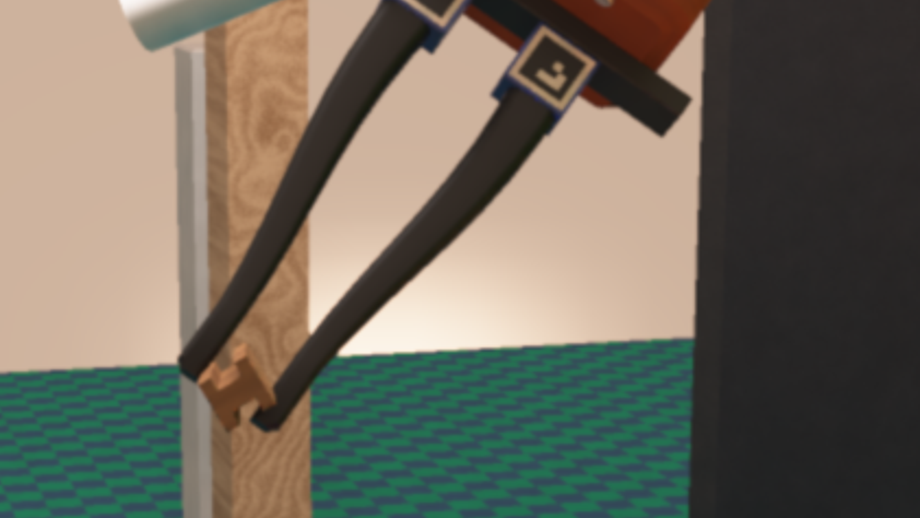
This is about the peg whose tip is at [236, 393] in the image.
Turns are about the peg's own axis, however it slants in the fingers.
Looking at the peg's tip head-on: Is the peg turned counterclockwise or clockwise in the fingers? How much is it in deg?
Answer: Clockwise, 23 deg

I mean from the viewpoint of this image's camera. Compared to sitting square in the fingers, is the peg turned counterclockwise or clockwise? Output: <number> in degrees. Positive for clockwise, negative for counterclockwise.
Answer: +23

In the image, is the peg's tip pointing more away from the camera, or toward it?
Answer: Toward

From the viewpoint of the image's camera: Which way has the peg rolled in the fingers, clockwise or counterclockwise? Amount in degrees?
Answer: Clockwise, 23 deg
